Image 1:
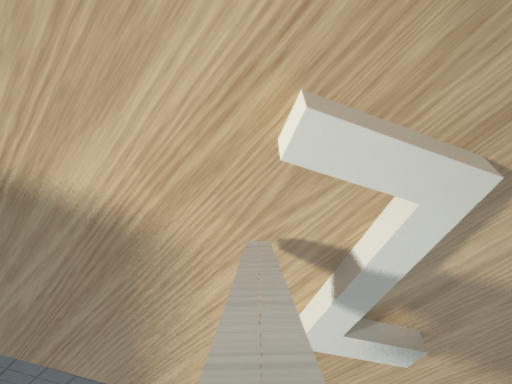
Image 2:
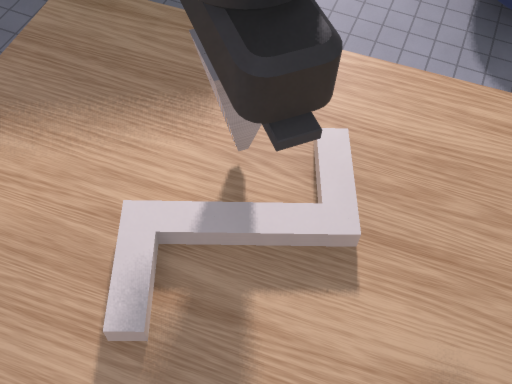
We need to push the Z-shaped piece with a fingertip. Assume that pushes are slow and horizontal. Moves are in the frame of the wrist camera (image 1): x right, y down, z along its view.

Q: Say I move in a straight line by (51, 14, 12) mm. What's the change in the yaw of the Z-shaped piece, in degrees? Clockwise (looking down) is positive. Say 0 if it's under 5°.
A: 0
